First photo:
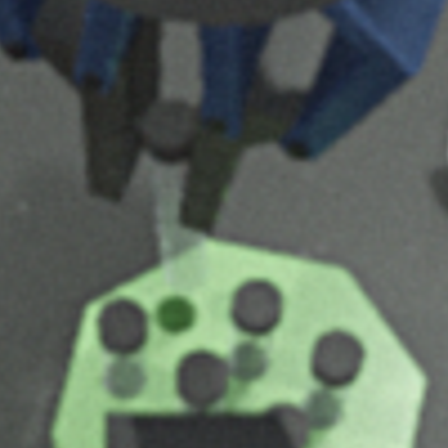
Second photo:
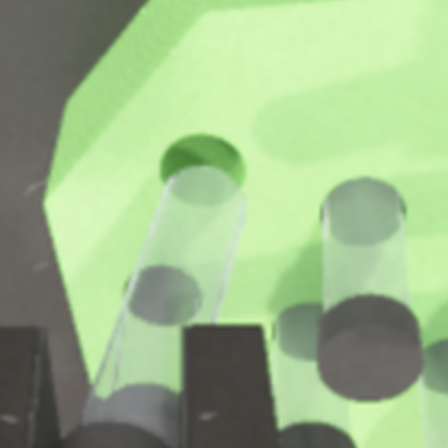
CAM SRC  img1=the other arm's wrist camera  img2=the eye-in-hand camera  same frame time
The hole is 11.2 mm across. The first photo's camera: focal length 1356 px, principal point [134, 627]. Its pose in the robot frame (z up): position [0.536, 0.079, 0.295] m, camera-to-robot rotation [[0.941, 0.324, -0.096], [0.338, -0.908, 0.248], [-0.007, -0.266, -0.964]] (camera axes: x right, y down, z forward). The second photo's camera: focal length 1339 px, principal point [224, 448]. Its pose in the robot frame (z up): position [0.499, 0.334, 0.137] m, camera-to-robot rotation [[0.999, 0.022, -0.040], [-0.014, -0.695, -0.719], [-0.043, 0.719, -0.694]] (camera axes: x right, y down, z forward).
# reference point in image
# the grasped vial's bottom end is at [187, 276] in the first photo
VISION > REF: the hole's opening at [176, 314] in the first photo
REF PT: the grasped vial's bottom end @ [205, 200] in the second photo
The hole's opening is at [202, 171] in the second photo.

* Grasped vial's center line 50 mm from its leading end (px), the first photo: [172, 131]
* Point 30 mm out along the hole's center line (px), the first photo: [179, 249]
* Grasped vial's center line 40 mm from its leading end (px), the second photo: [135, 419]
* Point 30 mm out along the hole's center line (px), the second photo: [188, 324]
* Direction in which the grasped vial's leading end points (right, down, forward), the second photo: [0.16, -0.67, 0.72]
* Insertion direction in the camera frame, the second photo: [0.04, -0.72, 0.69]
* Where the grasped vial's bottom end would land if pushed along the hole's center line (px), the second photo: [210, 143]
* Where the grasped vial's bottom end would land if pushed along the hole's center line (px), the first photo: [185, 301]
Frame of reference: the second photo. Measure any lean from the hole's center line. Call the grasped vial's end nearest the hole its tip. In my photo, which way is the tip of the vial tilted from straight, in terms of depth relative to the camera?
Away from the camera
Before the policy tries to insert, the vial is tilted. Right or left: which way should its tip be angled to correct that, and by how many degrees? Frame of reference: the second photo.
Left, 7 degrees
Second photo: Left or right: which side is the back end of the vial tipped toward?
Left
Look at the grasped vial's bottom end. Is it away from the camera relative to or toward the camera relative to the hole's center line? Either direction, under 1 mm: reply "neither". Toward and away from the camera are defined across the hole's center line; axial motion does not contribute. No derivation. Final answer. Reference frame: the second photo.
Toward
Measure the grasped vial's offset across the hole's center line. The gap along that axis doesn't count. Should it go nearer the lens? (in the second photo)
No
